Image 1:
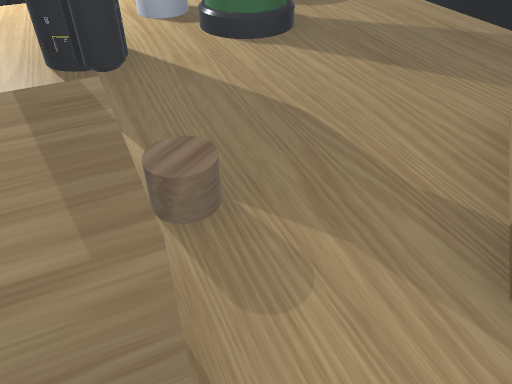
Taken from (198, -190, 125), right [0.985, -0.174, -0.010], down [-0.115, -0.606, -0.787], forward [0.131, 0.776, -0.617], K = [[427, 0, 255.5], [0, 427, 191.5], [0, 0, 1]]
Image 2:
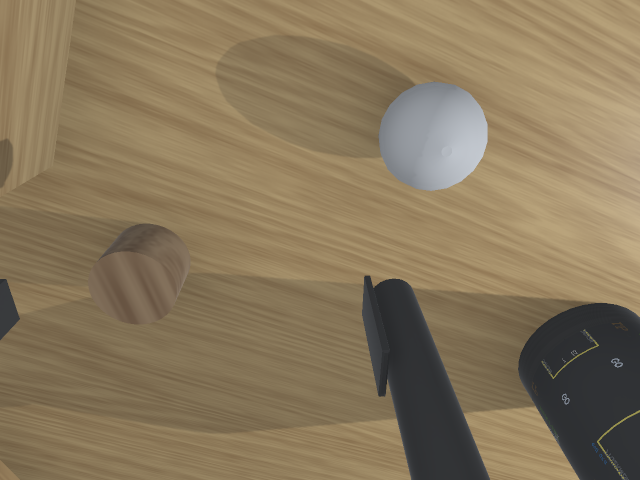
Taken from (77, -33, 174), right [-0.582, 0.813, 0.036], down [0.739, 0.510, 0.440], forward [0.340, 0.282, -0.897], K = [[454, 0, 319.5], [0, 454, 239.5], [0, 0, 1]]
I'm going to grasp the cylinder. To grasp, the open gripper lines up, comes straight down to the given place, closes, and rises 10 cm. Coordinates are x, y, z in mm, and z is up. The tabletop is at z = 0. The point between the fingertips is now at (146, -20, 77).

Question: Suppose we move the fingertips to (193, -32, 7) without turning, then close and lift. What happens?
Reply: It's held firmly, and lifts cleanly.

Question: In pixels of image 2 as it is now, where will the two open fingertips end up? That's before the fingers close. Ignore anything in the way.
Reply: (40, 270) and (251, 268)

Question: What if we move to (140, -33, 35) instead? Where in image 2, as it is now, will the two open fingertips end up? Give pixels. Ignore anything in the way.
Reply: (54, 194) and (327, 193)

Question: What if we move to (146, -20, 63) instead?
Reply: (42, 271) and (357, 268)

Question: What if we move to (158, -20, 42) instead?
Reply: (61, 266) and (327, 264)

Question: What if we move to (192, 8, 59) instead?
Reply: (81, 404) and (339, 399)

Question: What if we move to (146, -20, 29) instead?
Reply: (93, 221) and (346, 220)

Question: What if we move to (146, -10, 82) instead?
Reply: (41, 330) and (396, 326)
